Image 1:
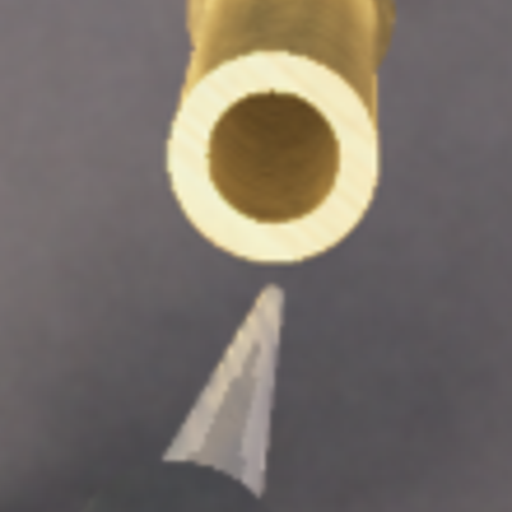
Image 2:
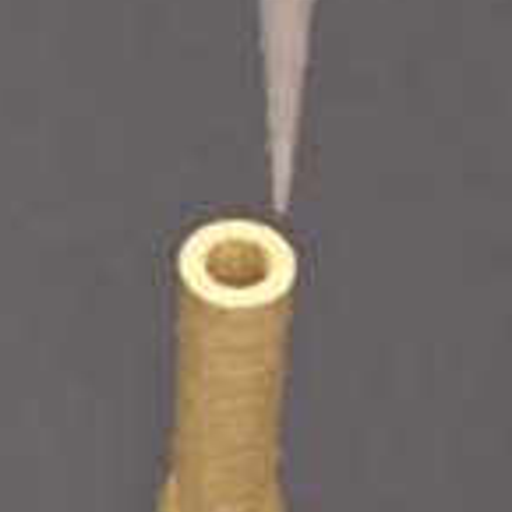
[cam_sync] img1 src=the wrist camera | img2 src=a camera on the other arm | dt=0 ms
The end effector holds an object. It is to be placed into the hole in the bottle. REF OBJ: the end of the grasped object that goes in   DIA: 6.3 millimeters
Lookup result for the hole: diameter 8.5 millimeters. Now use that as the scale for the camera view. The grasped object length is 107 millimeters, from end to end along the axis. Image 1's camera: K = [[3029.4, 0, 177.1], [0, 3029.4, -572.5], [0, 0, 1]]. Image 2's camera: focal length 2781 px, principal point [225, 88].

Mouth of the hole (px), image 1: [273, 157]
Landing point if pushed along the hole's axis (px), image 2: [274, 282]
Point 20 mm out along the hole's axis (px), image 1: [262, 243]
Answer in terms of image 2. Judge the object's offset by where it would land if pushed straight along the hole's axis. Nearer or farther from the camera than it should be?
nearer
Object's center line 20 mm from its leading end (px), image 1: [235, 407]
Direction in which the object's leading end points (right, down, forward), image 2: [0.00, 0.67, 0.74]
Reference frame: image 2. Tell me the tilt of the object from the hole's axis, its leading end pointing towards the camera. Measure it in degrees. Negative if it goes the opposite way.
-3
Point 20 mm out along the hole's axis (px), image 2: [245, 144]
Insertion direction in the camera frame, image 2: [-0.04, 0.71, 0.70]
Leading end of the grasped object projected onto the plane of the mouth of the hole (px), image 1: [278, 239]
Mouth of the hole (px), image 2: [237, 263]
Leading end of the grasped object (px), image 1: [272, 296]
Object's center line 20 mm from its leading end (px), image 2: [283, 90]
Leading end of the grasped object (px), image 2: [280, 209]
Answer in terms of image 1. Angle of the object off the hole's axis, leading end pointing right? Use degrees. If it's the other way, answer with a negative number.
4
